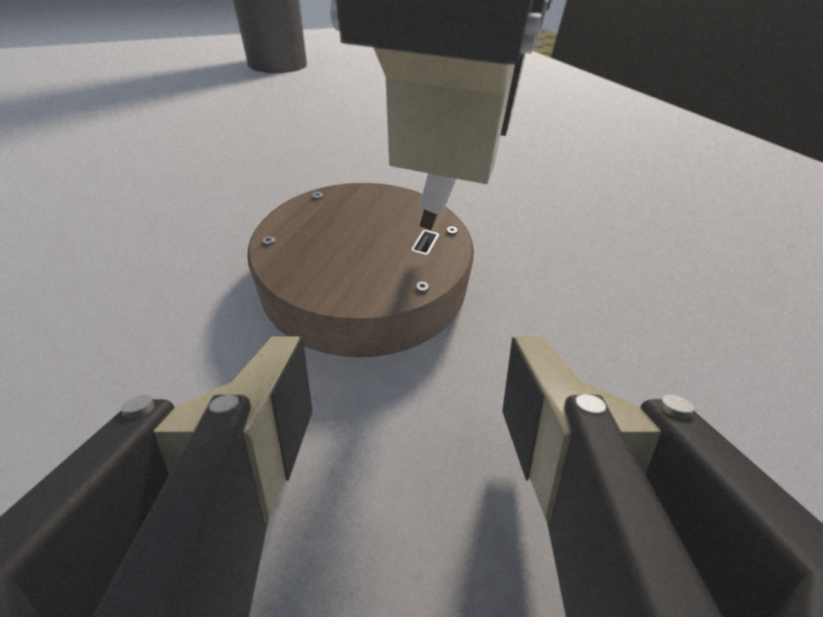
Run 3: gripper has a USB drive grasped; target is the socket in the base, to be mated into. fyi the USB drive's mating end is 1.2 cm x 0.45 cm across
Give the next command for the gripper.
Tilt the USB drive's top 7° left and 22° away from the camera, pivoting on its bottom. Turn it 3° clockwise, as seen from its top. Shift the USB drive 0.9 mm left. Then slide it straight in.
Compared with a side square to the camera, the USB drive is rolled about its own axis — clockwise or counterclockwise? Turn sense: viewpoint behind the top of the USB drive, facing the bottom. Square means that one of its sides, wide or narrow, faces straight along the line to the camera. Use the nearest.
Clockwise
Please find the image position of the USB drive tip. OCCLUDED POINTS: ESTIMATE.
[430, 215]
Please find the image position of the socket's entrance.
[425, 241]
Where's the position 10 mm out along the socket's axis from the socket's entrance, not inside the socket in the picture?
[427, 218]
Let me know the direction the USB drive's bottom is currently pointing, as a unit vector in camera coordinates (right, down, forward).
[-0.12, 0.34, 0.93]
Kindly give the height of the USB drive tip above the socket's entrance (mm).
11.7 mm
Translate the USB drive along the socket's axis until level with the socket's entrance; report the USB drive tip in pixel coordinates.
[427, 242]
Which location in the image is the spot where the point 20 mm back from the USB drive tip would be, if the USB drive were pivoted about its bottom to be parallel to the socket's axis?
[436, 159]
